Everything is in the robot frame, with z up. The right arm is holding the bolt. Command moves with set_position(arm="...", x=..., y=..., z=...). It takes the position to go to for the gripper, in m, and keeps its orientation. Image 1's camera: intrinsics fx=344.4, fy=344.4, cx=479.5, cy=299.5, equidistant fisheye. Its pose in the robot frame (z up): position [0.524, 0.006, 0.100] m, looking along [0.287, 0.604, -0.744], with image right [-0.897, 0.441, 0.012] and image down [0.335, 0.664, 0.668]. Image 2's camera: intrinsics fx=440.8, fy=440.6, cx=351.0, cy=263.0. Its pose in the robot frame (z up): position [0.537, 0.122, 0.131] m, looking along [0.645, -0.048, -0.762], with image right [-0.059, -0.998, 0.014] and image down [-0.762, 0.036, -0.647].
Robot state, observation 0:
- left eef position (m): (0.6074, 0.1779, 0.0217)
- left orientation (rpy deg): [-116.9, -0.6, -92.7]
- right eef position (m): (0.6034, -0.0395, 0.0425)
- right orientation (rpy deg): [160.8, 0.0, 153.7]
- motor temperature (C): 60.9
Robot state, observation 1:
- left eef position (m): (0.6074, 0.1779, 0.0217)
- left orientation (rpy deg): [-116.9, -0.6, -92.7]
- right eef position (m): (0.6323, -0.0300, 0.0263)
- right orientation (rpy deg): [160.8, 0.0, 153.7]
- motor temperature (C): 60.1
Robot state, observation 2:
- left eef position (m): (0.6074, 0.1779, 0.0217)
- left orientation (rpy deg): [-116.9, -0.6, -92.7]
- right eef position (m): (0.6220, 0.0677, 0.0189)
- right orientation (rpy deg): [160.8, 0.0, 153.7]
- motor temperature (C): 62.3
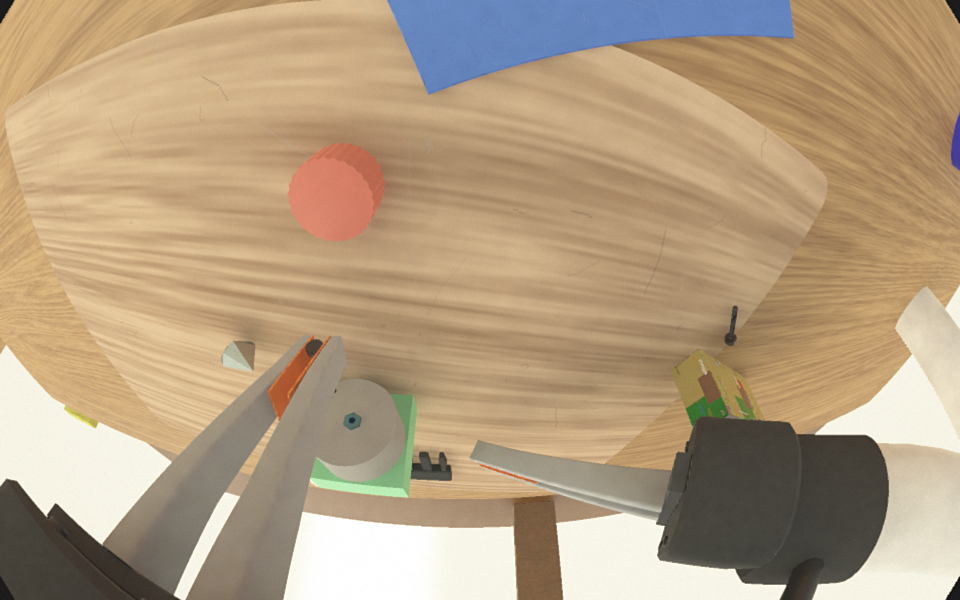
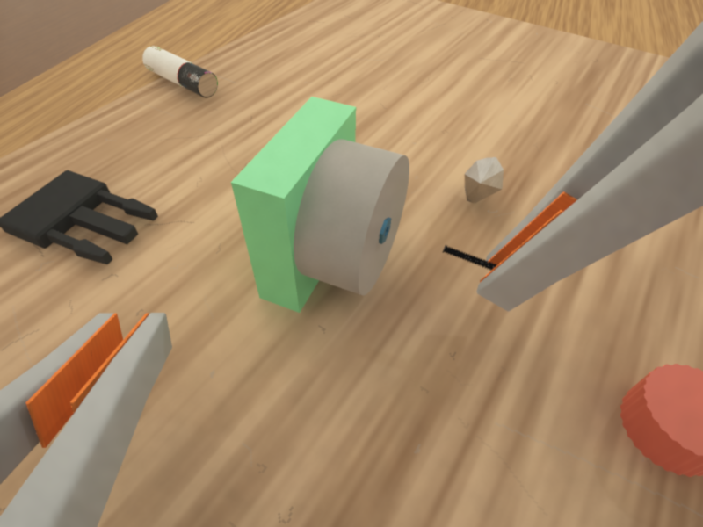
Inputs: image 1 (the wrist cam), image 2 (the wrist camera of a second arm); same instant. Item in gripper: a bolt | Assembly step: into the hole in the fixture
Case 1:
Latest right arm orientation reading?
[160.8, 0.0, 153.7]
